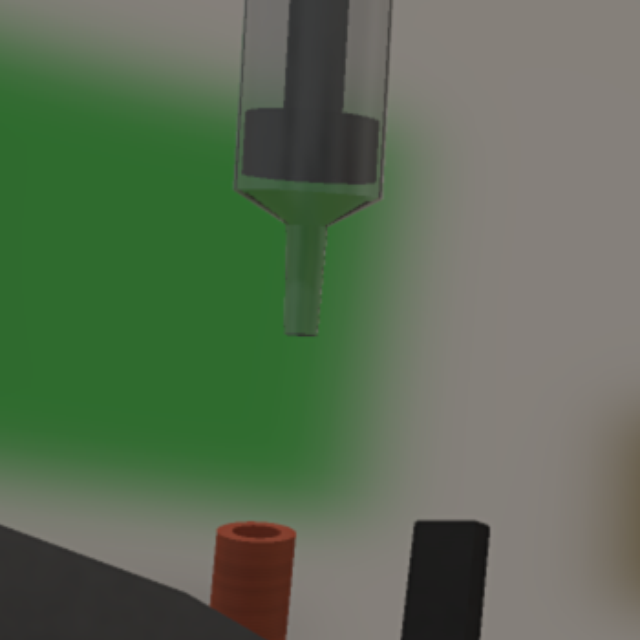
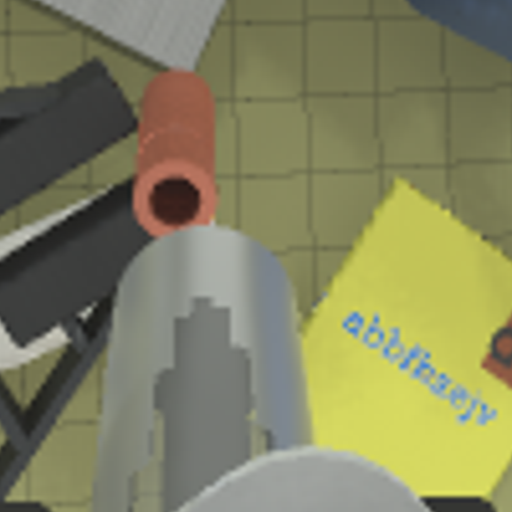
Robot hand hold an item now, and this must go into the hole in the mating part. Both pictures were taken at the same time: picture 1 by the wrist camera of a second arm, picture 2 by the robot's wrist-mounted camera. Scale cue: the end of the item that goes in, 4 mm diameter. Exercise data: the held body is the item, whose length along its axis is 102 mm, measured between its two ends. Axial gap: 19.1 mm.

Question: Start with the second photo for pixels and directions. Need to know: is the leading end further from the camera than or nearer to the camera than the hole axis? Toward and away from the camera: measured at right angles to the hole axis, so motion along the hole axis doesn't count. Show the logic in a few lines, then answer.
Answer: The second photo: leading end at (205, 273), hole at (175, 201)
The first photo: leading end at (300, 335), hole at (256, 531)
Let g be the gap along the axis, d the offset away from the second photo's camera, and s the offset to the right in the second photo
s ≈ 2.6 mm
In the second photo it looks 5.8 mm out along the axis: 0.26 g + 0.96 d - 0.02 s = 5.8
In the first photo it looks 18.8 mm out along the axis: 0.97 g - 0.17 d + 0.19 s = 18.8
Solving: g = 19.0 mm, d = 0.9 mm
Answer: further

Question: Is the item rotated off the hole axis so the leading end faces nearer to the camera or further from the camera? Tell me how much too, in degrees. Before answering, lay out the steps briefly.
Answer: If it were straight, the item would be seen about 17° from end-on
It's seen about 14° from end-on
Its back end leans 17 - 14 = 3° nearer to the camera, so its leading end points further from the camera
Answer: further, 3 deg

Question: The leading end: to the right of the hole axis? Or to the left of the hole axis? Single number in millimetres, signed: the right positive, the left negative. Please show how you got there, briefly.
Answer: Leading end at (205, 273), hole at (175, 201)
Gap along the axis ≈ 19.1 mm
Pushed straight in, it lands at (204, 211)
Its miss has a component of 29.3 px to the right
Scale that way ≈ 11.15 px/mm
Offset = 29.3 / 11.15 = 2.6 mm
Answer: 2.6
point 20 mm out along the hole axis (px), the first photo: (276, 325)
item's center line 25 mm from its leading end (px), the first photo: (315, 79)
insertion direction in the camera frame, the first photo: [-0.10, 1.00, 0.01]
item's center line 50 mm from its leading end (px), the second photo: (206, 459)
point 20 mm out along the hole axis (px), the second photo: (173, 265)
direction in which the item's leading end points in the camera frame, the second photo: [0.00, -0.15, 0.99]
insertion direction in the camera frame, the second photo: [0.00, -0.19, 0.98]
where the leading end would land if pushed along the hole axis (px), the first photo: (282, 529)
